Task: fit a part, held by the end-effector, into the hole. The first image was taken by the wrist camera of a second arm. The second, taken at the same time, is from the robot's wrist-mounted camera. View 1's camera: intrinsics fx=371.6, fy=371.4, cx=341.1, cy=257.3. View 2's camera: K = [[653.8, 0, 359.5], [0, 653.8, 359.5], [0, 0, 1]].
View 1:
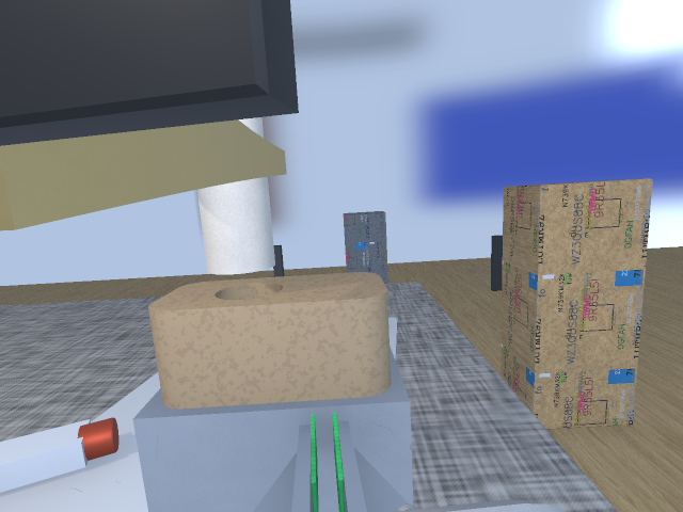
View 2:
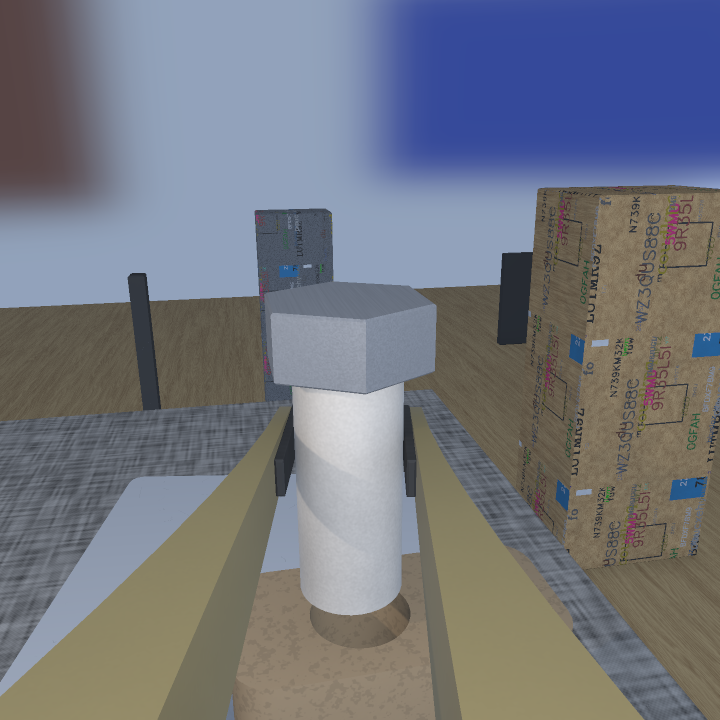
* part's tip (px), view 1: [242, 267]
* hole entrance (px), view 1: [249, 290]
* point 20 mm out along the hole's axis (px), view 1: [244, 242]
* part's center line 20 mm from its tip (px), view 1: [236, 218]
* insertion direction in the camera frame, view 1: [0.06, 0.98, 0.17]
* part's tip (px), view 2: [350, 581]
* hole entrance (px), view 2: [360, 611]
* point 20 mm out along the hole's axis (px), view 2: [359, 548]
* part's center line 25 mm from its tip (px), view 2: [349, 498]
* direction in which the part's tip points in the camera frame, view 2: [0.01, 0.95, 0.31]
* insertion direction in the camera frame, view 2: [0.01, 0.95, 0.31]
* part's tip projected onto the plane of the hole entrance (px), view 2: [351, 611]
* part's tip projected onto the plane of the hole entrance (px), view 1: [244, 290]

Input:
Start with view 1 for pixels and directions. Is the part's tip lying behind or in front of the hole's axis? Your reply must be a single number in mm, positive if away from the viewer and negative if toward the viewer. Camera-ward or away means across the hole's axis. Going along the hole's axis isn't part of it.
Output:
+1.3

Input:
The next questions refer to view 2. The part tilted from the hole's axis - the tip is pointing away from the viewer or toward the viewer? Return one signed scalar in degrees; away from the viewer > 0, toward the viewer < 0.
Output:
0
